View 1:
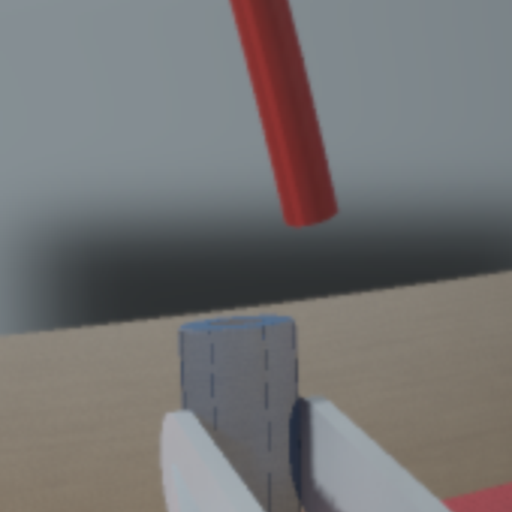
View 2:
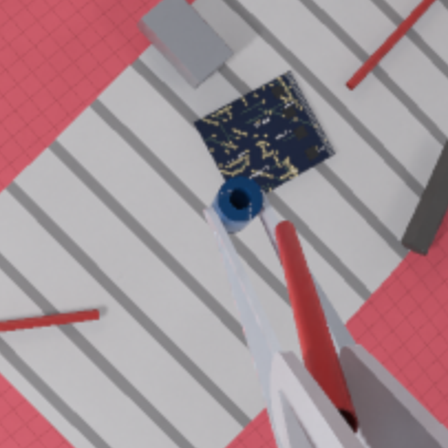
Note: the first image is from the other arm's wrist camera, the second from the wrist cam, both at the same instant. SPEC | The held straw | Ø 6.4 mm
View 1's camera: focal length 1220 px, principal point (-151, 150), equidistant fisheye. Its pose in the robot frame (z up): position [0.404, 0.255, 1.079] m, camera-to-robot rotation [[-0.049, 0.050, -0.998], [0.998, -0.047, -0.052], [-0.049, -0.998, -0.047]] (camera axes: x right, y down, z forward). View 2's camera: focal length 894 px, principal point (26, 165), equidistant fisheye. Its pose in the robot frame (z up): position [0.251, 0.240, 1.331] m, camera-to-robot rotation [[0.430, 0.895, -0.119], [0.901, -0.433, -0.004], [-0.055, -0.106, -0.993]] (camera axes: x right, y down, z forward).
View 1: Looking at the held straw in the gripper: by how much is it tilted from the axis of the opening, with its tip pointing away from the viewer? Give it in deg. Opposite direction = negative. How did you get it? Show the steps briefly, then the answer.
If it were straight, the held straw would be seen about 89° from end-on
It's seen about 71° from end-on
Its back end leans 89 - 71 = 18° toward the viewer, so its tip points away from the viewer
Final answer: 18

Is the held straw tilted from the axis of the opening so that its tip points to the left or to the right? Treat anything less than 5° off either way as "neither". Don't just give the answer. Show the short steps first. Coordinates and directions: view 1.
Tip at (311, 215)
20 mm back along its center line: (271, 47)
If it were straight, that would be at (296, 41)
The difference has a component of 26.4 px to the left
At about 8.71 px/mm, that's 26.4 / 8.71 = 3.0 mm
Its back end leans asin(3.0 / 20) = 9° that way, so its tip points to the right
Final answer: right

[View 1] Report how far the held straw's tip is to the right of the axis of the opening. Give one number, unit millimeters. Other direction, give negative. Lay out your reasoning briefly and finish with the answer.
Tip at (311, 215), opening at (236, 322)
Gap along the axis ≈ 13.0 mm
Pushed straight in, it lands at (318, 328)
Its miss has a component of 80.8 px to the right
Scale that way ≈ 8.18 px/mm
Offset = 80.8 / 8.18 = 9.9 mm
Final answer: 9.9

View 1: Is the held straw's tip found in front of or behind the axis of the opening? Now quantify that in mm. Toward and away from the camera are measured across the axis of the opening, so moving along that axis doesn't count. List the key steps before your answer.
Tip at (311, 215), opening at (236, 322)
Gap along the axis ≈ 13.0 mm
Pushed straight in, it lands at (318, 328)
Its miss has a component of 12.5 px toward the viewer
Scale that way ≈ 0.91 px/mm
Offset = 12.5 / 0.91 = 13.7 mm
Final answer: in front, 13.7 mm
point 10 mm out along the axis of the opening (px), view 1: (232, 243)
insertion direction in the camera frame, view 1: [0.07, 1.00, -0.06]
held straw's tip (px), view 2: (284, 230)
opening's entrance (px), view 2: (240, 198)
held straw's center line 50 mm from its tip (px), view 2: (296, 272)
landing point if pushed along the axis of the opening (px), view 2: (278, 235)

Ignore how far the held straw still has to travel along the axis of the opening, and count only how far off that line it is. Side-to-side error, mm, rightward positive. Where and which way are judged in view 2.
11.8 mm
